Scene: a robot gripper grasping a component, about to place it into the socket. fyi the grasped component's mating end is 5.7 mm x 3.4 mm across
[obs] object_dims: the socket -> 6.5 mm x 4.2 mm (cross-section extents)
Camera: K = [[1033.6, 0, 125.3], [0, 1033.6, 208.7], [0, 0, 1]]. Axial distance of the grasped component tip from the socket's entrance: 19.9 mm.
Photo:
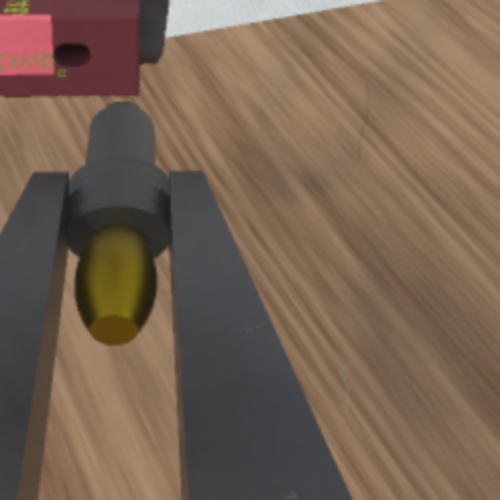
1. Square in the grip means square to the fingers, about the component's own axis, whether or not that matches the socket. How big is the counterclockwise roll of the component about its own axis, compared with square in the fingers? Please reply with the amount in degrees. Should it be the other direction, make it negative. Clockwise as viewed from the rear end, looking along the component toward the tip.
0
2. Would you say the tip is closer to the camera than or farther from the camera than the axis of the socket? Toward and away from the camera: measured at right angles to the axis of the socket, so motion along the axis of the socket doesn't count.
Farther
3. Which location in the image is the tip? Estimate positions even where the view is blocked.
(122, 107)
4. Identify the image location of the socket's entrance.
(71, 55)
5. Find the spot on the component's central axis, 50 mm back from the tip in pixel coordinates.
(116, 267)
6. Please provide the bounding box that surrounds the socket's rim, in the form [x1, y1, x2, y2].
[53, 43, 90, 67]
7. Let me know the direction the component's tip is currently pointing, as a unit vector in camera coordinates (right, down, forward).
[0.01, -0.46, 0.89]
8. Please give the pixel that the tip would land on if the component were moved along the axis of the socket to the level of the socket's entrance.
(124, 65)
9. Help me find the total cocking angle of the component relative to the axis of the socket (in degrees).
0°
